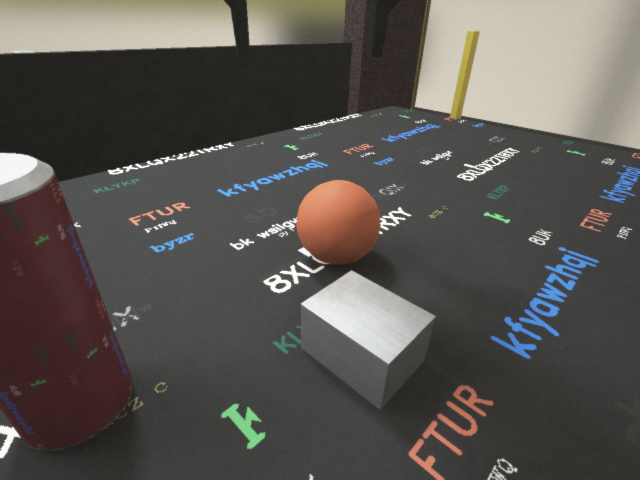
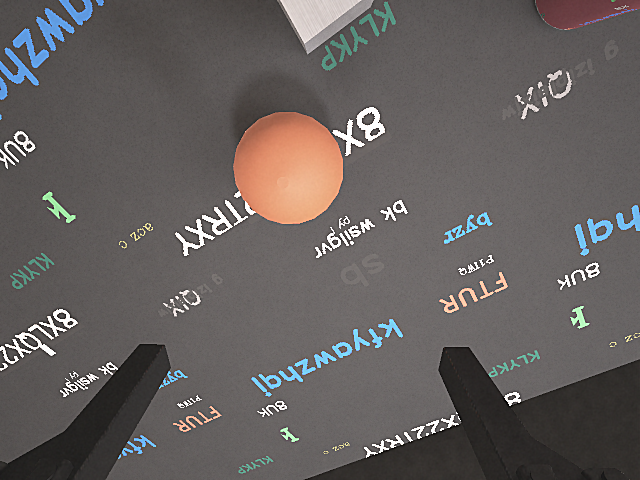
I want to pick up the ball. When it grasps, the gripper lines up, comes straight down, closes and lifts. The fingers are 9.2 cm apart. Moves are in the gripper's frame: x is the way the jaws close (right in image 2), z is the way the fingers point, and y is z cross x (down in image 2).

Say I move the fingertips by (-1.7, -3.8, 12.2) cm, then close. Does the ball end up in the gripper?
Yes.

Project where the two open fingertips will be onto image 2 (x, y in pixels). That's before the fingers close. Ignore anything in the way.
(218, 171) and (358, 172)

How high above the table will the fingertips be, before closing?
3.8 cm
